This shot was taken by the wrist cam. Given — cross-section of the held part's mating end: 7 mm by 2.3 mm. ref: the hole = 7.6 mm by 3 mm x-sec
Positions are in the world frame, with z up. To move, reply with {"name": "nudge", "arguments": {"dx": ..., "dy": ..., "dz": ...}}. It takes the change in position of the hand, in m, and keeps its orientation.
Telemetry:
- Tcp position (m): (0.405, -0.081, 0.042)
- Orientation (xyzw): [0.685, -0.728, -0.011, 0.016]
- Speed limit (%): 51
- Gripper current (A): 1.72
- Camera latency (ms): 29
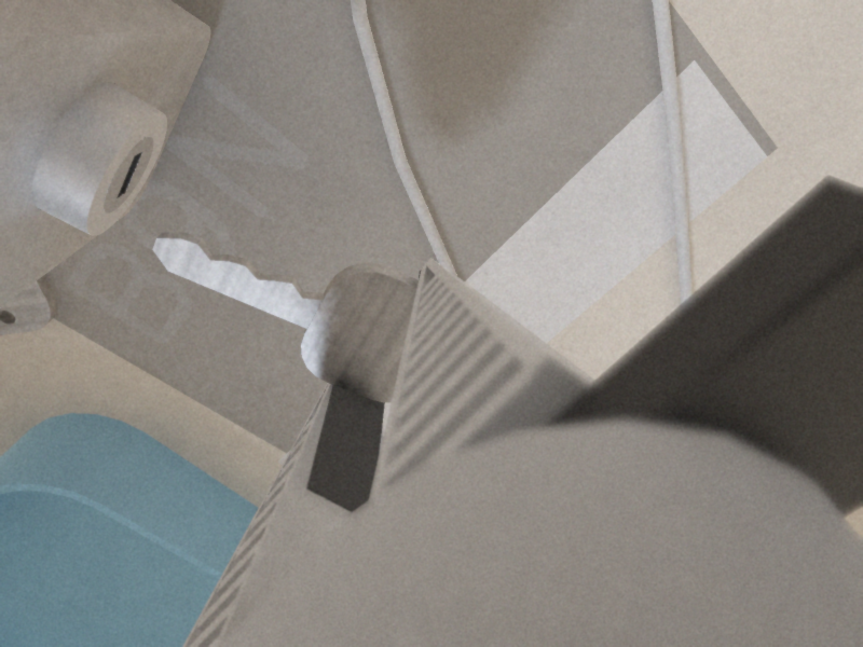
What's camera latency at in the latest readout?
29 ms
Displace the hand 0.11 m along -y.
{"name": "nudge", "arguments": {"dx": 0.000, "dy": -0.110, "dz": 0.000}}
